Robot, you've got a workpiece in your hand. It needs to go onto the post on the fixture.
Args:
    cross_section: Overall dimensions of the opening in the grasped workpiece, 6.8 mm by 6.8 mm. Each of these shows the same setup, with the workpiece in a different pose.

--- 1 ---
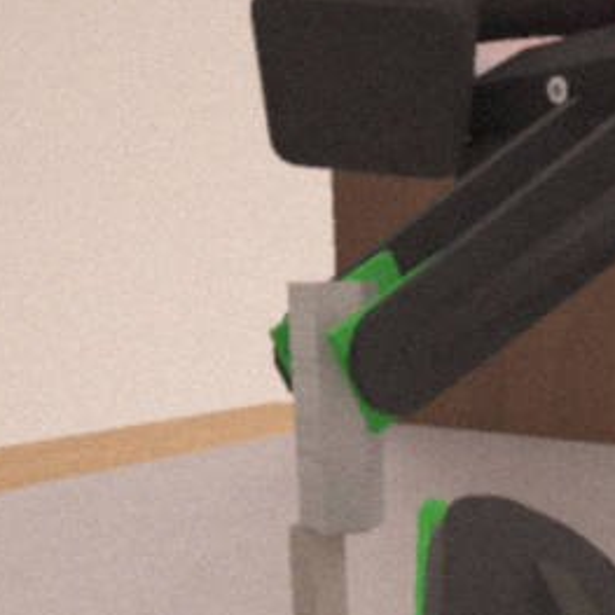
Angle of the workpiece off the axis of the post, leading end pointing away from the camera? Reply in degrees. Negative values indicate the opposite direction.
0
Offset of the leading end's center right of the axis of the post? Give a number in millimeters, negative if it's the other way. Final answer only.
4.0
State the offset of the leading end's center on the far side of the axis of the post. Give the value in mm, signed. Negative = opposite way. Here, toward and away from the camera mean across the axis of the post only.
-0.9
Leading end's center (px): (343, 525)
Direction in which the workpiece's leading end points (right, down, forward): [0.01, 0.97, 0.26]

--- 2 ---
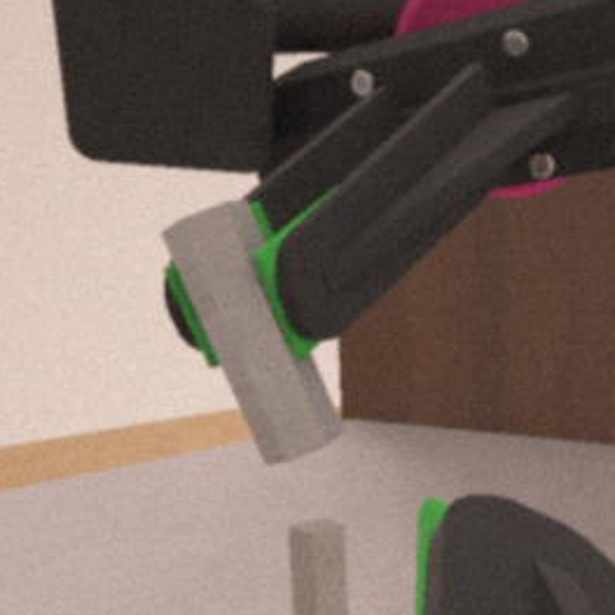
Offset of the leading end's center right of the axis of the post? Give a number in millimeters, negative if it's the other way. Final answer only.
-1.0
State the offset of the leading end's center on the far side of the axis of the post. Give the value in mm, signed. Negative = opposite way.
1.4
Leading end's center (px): (305, 449)
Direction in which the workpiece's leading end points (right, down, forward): [0.37, 0.90, 0.25]

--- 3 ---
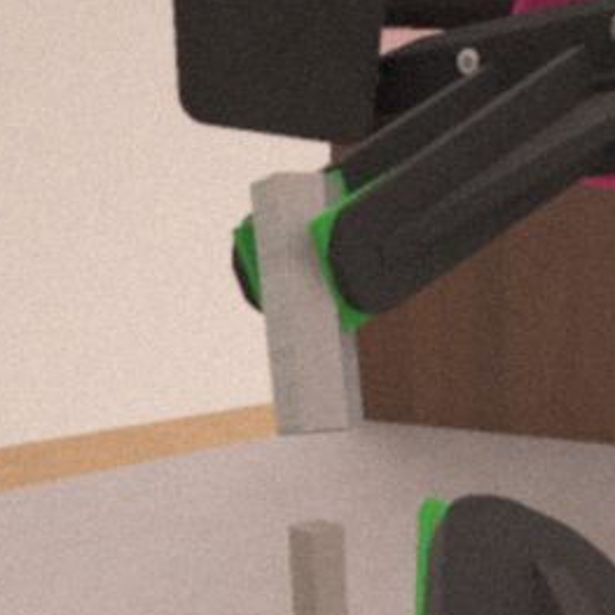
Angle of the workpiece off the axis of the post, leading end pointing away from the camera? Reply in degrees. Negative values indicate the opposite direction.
-10
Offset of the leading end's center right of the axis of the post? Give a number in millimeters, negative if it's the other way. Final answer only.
1.4
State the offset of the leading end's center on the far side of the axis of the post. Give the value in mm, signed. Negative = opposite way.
-0.8
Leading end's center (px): (321, 432)
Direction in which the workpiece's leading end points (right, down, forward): [0.09, 0.99, 0.10]

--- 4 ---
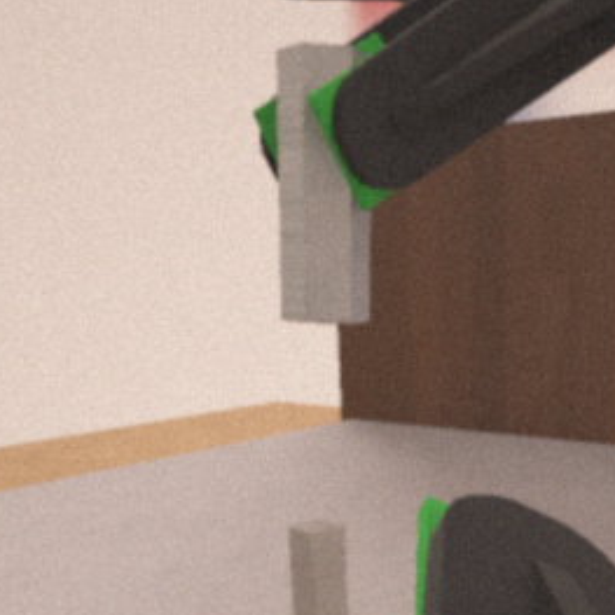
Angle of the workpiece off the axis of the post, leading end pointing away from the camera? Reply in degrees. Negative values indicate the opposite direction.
0
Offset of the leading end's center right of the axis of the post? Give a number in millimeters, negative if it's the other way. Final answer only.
2.8
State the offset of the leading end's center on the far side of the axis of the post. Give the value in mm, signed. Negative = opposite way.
2.2
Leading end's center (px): (325, 321)
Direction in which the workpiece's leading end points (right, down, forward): [-0.03, 0.97, 0.26]

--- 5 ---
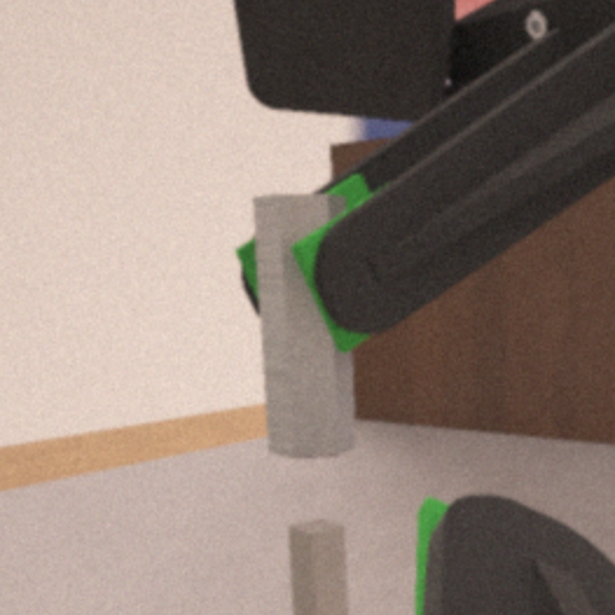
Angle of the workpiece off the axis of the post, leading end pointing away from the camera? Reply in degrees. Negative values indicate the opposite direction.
0
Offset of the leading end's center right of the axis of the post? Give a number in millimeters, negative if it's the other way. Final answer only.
0.0
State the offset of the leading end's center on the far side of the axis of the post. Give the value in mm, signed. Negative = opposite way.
0.0
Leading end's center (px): (312, 451)
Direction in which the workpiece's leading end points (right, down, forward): [0.01, 0.97, 0.26]

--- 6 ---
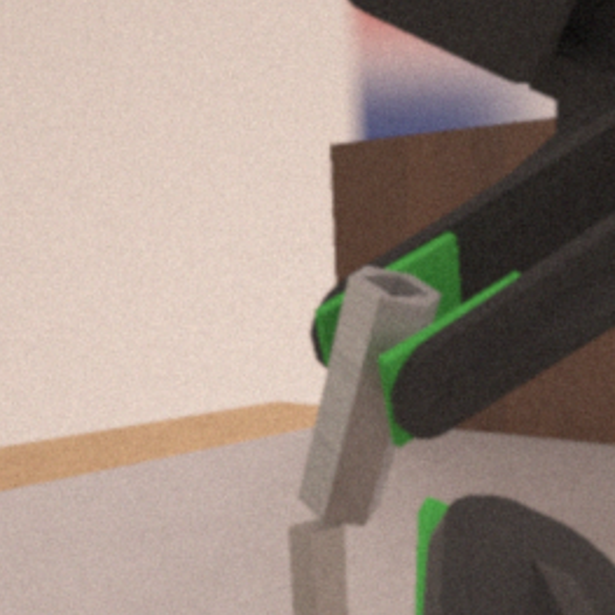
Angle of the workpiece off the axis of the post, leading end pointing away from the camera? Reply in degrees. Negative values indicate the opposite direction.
20
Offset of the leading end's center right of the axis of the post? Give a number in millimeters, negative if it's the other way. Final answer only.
3.6
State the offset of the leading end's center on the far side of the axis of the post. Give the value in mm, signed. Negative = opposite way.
2.4
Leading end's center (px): (338, 504)
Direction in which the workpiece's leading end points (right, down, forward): [-0.27, 0.81, 0.52]
